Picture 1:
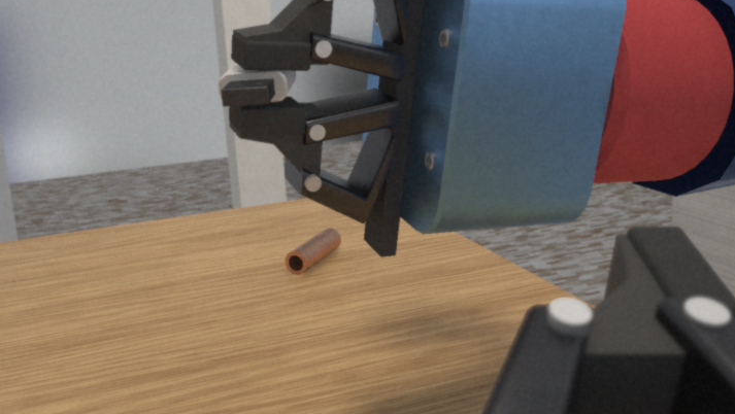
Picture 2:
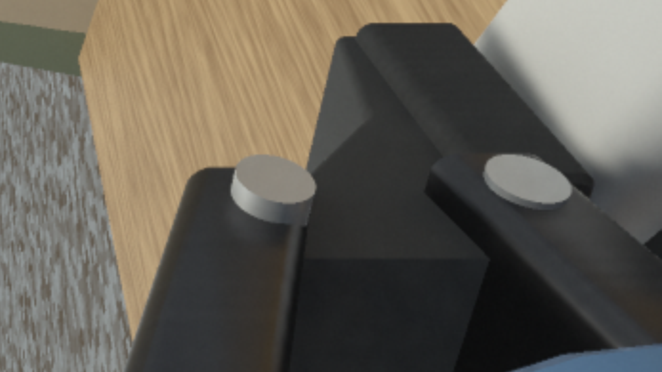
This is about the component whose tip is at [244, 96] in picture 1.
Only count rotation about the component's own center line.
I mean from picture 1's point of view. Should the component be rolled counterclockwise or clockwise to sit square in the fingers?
Clockwise
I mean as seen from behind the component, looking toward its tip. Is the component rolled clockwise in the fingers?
Yes
